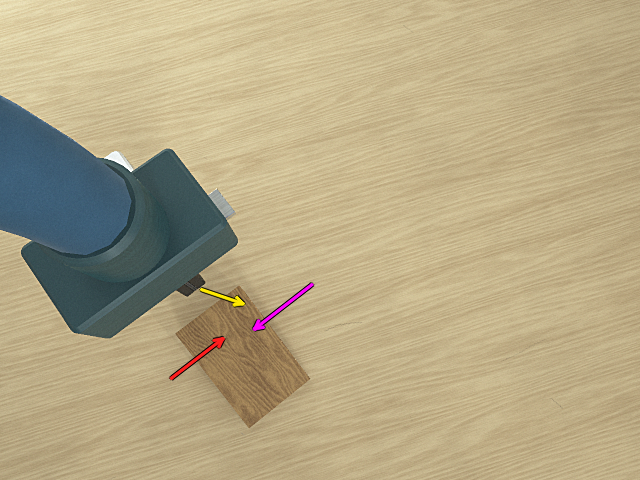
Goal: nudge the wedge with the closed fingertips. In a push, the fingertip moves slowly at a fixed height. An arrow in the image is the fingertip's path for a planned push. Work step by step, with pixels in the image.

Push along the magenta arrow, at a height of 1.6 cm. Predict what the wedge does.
Center of mass: (236, 344)
Path: (312, 284) to (254, 328)
The line of the push goes through the center of mass.
That leaves almost no lever to turn it.
Answer: It slides along with almost no turn.
